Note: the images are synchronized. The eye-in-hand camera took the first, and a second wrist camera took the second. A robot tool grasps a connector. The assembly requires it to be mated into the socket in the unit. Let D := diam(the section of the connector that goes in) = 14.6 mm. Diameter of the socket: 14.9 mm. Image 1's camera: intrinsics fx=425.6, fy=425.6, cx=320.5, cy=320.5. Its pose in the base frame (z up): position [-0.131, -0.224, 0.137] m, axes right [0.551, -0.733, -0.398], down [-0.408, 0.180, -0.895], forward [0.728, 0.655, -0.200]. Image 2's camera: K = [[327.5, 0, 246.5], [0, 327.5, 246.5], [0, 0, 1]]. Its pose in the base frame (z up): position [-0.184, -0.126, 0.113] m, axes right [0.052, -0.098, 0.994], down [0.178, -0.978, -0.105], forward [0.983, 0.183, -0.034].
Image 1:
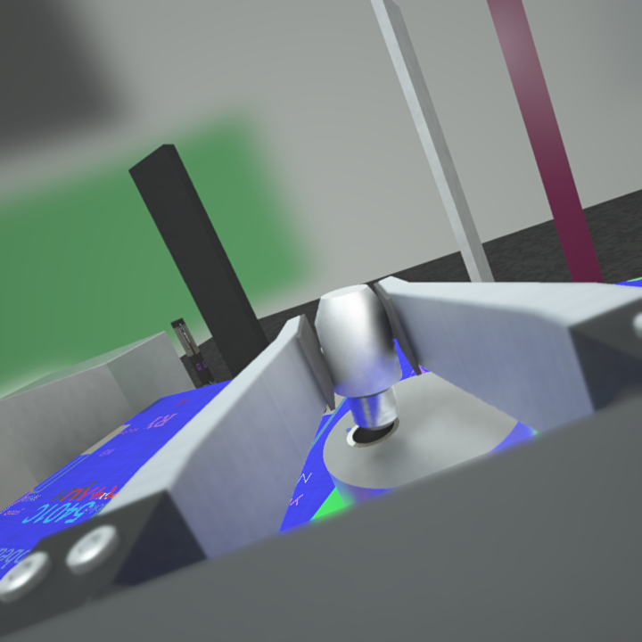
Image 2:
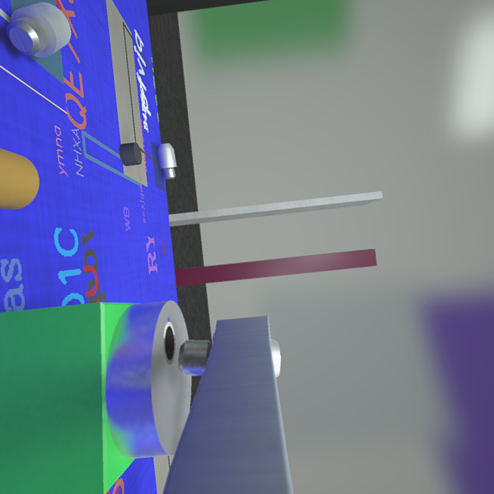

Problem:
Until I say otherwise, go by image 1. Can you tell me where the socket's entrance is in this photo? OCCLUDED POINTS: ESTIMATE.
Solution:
(372, 429)
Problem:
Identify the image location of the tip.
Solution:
(377, 421)
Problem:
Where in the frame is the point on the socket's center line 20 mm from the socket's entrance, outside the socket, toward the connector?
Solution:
(349, 377)
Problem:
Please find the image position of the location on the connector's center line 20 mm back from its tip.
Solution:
(362, 362)
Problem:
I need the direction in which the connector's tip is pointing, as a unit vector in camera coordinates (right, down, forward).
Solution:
[0.26, 0.94, 0.21]
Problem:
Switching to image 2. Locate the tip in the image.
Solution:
(180, 357)
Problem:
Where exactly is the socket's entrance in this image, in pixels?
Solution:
(169, 343)
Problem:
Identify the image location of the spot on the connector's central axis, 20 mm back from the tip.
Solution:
(226, 358)
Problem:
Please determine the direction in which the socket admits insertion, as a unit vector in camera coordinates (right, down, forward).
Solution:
[-0.99, 0.11, 0.03]
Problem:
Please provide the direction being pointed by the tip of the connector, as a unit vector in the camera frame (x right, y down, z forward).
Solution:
[-1.00, -0.03, -0.03]
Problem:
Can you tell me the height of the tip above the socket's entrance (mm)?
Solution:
5
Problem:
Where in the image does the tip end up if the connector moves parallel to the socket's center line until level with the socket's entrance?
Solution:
(168, 358)
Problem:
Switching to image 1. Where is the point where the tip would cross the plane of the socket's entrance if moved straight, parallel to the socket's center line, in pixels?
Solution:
(384, 435)
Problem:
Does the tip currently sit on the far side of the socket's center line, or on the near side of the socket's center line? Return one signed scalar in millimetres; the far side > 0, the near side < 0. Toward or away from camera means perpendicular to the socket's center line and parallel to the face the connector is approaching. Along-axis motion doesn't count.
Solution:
-7
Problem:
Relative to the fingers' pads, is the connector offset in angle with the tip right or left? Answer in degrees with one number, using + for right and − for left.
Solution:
-9
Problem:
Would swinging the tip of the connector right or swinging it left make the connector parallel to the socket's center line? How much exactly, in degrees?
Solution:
8° right
